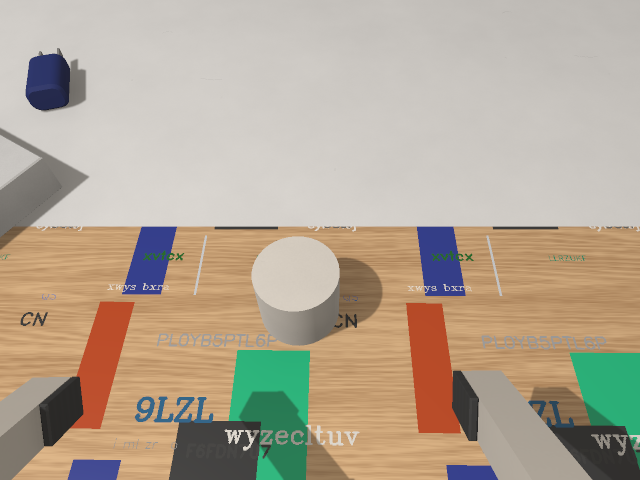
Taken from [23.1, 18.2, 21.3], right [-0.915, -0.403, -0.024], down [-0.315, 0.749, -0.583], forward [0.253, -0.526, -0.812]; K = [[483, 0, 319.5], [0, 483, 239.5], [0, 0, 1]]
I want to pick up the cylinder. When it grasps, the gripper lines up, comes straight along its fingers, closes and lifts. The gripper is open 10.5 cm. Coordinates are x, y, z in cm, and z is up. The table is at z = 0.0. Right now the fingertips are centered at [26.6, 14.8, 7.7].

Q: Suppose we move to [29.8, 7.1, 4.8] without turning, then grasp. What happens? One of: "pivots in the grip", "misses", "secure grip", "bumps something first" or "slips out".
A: misses

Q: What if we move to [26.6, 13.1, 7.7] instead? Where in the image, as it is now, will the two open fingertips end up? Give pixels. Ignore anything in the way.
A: [121, 341] and [467, 335]

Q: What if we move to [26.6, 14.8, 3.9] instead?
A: [127, 429] and [430, 425]

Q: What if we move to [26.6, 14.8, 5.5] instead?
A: [110, 416] and [438, 411]
